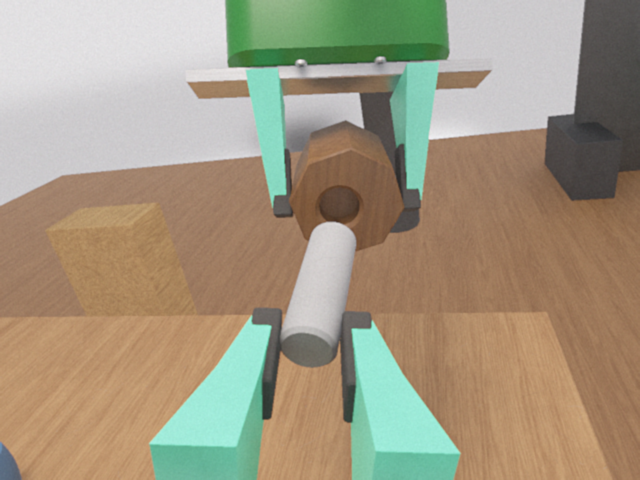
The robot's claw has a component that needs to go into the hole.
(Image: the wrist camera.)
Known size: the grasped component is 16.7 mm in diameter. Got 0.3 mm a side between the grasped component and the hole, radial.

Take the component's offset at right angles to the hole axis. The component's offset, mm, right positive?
-3.0 mm

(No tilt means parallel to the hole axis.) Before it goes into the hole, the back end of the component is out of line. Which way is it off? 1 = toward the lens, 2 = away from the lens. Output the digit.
2

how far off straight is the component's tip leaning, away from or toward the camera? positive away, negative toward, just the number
-9°

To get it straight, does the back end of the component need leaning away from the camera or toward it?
Toward the camera

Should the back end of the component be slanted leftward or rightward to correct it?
It should be slanted rightward.

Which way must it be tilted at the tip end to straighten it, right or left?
left
